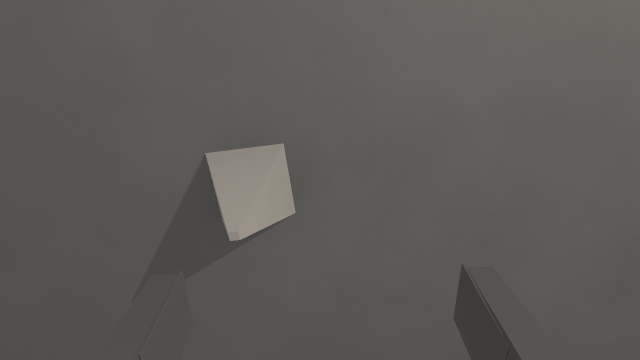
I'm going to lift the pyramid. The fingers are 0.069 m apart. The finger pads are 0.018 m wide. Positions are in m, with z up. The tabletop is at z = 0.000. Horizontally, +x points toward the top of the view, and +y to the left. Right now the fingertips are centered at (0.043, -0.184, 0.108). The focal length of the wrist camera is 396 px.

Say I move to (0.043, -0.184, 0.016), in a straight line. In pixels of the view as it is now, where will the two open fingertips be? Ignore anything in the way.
(245, 163) and (393, 160)

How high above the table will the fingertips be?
0.016 m

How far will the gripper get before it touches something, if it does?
About 0.077 m
